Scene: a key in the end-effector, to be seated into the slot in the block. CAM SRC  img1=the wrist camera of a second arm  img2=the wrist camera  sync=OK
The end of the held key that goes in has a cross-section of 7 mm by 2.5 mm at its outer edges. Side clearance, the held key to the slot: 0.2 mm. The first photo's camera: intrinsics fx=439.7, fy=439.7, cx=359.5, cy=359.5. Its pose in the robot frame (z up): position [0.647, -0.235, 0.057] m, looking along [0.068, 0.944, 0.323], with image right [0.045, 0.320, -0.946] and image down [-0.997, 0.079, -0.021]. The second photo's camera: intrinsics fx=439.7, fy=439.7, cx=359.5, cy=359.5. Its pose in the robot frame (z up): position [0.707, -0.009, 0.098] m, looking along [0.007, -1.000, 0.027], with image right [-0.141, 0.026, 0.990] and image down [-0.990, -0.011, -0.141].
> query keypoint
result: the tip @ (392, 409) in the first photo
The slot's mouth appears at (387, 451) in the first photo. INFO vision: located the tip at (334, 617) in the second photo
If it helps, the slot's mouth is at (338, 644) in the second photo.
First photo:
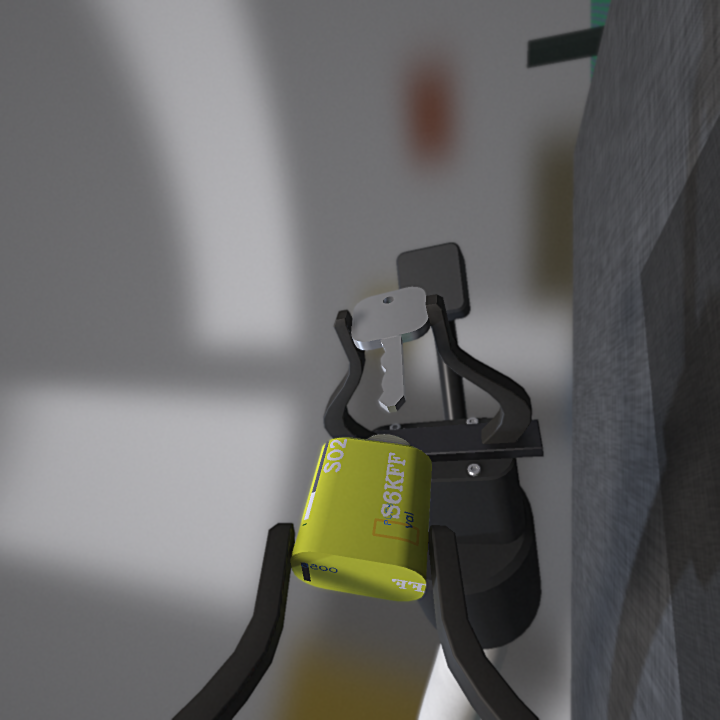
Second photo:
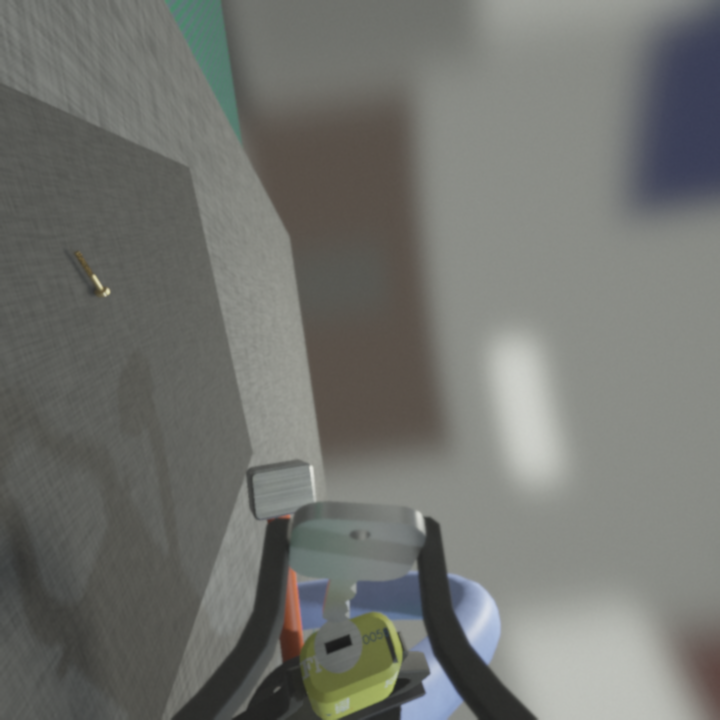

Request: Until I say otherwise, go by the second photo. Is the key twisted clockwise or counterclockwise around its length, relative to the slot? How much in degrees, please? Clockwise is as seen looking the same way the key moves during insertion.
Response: Clockwise, 18 degrees
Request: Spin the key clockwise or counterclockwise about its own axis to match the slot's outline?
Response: Counterclockwise
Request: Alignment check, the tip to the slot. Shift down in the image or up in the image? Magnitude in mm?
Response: Down, 4 mm
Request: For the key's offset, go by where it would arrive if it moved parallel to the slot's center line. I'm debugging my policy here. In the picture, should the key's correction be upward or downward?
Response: Downward
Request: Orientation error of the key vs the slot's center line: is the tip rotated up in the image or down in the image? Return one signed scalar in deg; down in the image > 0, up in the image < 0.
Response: 2
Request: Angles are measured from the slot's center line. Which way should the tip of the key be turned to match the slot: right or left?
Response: Right
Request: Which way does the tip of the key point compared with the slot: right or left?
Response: Left
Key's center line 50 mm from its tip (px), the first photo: (389, 301)
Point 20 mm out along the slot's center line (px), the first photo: (396, 394)
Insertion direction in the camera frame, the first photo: [-0.16, 0.65, -0.74]
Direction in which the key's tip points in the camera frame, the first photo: [-0.04, 0.66, -0.75]
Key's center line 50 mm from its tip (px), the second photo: (360, 521)
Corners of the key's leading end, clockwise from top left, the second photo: (331, 611), (339, 612), (338, 622), (330, 622)
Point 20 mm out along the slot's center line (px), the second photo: (336, 621)
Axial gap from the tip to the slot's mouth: 11 mm
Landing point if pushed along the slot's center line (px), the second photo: (335, 629)
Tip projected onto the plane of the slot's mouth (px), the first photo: (387, 442)
